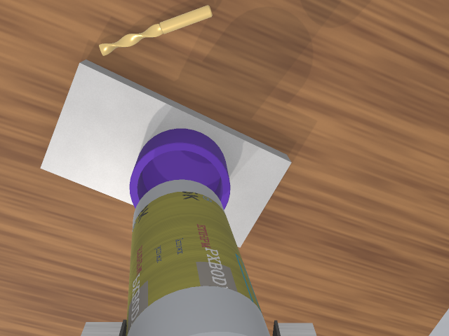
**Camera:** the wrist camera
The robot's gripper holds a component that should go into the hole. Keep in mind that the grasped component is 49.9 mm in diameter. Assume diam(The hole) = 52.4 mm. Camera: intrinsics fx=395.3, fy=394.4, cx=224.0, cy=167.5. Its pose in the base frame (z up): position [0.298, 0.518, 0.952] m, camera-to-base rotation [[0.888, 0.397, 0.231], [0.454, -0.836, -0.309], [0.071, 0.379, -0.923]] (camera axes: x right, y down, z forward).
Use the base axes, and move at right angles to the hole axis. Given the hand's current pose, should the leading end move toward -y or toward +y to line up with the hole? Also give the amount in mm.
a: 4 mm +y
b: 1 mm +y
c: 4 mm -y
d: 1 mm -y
a
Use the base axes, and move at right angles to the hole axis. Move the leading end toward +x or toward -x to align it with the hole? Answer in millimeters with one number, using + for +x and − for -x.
-2
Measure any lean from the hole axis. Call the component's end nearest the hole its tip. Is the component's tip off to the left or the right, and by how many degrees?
The left, 6°
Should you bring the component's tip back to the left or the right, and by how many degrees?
The right, 6°
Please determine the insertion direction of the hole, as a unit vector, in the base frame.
[0.00, 0.00, -1.00]
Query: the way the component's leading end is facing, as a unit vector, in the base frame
[-0.10, -0.04, -0.99]
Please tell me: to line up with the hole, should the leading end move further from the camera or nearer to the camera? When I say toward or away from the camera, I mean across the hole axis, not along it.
nearer
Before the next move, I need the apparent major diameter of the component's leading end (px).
83
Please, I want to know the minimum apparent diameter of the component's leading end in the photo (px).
71
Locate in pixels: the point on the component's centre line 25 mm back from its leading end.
(183, 244)
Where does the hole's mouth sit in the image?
(180, 190)
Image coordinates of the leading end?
(179, 219)
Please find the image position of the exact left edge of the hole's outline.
(137, 187)
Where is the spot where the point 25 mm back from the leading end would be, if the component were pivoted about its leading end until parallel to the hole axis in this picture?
(177, 244)
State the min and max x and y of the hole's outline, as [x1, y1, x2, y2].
[137, 150, 222, 227]
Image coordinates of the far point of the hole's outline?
(177, 227)
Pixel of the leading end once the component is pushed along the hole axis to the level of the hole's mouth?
(180, 196)
